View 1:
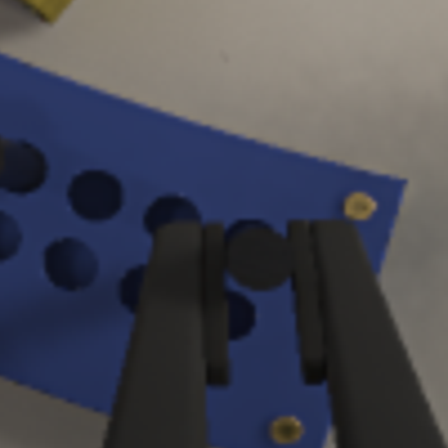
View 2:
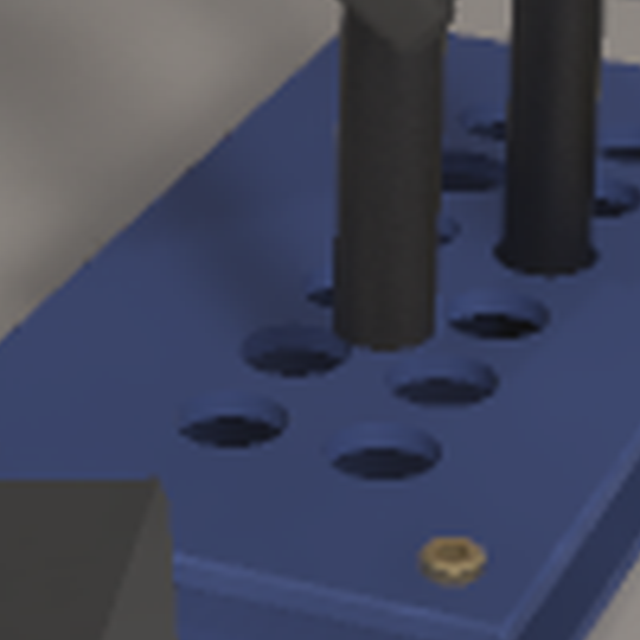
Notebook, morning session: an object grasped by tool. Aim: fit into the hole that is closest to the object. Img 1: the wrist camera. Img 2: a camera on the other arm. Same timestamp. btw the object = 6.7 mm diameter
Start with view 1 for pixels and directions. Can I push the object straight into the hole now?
Yes. It's lined up and straight, so guide it straight in.
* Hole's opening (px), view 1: x=250, y=245
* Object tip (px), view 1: x=252, y=248
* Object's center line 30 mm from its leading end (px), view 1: x=258, y=256
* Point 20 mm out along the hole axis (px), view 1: x=253, y=249
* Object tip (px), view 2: x=383, y=327
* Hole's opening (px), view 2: x=383, y=451
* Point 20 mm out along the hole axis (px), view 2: x=392, y=174
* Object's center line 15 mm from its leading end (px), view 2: x=390, y=115
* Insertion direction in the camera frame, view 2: [-0.05, 0.94, 0.34]
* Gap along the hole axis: 9 mm
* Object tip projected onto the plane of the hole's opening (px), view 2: x=379, y=451
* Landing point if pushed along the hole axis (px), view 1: x=251, y=246
